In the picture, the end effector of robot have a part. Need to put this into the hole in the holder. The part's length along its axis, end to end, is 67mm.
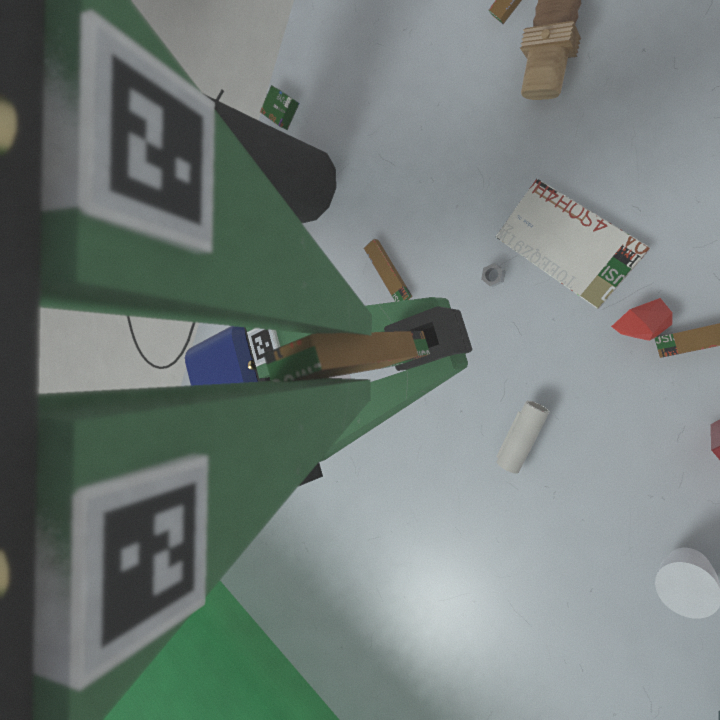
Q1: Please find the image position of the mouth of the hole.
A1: (417, 339)
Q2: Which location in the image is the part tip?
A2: (408, 349)
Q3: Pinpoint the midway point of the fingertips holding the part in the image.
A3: (351, 357)
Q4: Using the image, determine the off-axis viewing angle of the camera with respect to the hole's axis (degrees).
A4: 22°
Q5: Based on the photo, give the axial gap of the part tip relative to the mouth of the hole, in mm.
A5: 16.5 mm
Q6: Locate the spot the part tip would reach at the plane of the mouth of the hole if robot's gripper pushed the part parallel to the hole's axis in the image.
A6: (426, 348)
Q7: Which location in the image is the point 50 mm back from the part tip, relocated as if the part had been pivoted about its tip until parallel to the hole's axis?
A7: (329, 352)
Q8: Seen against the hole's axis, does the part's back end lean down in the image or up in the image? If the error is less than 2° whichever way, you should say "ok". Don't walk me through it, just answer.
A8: ok
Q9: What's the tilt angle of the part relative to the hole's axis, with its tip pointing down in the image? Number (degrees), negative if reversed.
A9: -1
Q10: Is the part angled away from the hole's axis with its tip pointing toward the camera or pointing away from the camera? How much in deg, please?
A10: 0°
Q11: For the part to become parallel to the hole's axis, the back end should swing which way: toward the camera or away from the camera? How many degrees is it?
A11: 0°
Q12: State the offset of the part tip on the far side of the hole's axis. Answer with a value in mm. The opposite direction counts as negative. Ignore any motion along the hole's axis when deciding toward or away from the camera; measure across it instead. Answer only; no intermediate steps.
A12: -3.3
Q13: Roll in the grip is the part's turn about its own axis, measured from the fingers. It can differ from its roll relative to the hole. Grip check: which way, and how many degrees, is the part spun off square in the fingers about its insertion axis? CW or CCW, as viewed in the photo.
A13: CCW 19°
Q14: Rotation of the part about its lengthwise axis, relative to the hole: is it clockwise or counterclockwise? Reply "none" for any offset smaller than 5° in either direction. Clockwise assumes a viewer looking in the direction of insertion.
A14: none
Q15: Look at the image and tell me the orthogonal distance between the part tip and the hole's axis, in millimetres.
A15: 4.7 mm
